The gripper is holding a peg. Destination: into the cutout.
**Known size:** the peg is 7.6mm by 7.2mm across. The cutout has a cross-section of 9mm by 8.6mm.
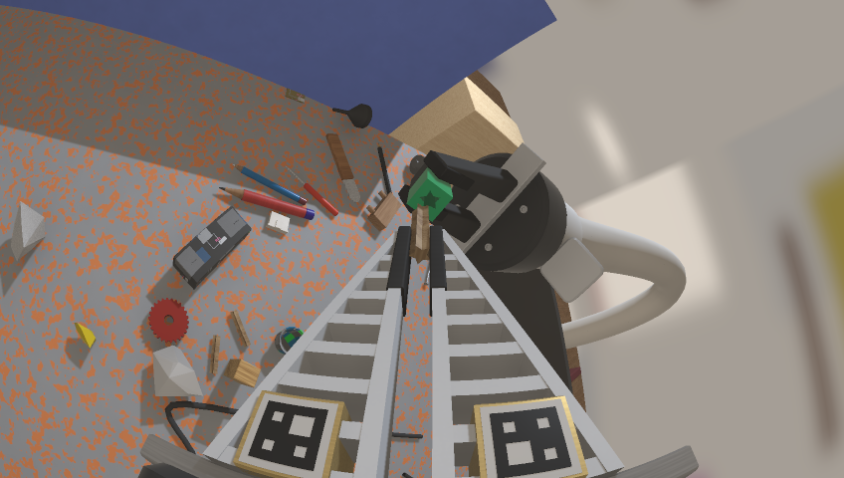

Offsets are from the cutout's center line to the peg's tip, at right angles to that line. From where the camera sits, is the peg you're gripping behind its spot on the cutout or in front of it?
Behind

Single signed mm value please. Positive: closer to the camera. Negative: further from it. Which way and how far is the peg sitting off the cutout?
-3

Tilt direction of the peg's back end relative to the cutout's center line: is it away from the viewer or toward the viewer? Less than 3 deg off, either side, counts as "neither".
neither

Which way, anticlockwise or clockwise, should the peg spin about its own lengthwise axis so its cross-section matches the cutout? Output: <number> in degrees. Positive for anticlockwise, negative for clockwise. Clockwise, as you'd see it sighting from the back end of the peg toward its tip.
-24

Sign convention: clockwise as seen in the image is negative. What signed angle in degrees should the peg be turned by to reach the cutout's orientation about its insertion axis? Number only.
-24

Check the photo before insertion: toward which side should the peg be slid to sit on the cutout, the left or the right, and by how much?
The right, 4 mm
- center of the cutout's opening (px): [429, 200]
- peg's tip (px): [421, 210]
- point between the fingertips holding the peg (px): [420, 238]
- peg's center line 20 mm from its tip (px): [420, 232]
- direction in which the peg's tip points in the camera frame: [0.01, -0.49, 0.87]
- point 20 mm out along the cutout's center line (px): [429, 219]
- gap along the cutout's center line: 4 mm
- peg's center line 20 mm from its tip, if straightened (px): [420, 231]
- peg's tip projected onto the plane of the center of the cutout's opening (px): [421, 207]
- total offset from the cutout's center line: 5 mm
